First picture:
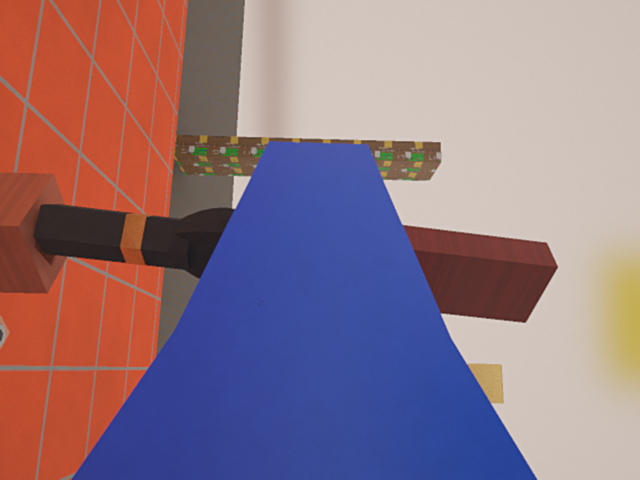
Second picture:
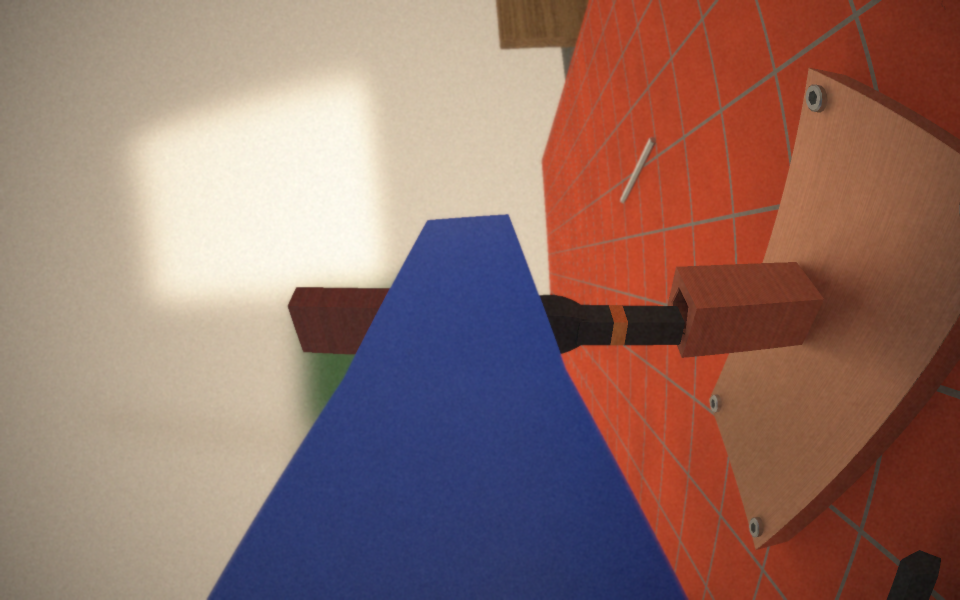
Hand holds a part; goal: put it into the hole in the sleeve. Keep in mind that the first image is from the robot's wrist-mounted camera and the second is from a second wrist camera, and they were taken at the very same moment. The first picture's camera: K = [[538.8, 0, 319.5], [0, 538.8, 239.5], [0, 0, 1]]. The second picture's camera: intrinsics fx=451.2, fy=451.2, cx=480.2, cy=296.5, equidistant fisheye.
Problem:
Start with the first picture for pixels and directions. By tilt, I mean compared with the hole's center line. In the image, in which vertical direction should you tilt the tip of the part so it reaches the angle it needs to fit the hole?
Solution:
Down
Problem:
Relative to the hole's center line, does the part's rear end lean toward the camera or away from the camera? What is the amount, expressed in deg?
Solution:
3.3° away
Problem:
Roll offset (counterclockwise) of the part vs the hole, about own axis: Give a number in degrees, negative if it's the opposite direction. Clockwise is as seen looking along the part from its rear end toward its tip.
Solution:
-0.3
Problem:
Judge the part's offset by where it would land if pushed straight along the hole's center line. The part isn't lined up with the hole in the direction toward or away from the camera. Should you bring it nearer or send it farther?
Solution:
Farther
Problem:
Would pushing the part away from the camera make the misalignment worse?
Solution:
No
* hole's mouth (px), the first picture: (50, 233)
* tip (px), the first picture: (45, 226)
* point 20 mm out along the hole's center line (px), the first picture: (176, 236)
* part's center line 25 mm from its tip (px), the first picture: (208, 245)
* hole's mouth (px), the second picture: (679, 312)
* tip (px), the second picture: (676, 326)
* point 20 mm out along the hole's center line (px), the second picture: (587, 318)
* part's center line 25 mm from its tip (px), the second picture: (562, 326)
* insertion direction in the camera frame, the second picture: [1.00, -0.05, -0.07]
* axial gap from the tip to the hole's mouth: 0.6 mm
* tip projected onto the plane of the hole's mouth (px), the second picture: (678, 326)
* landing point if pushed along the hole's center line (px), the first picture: (42, 226)
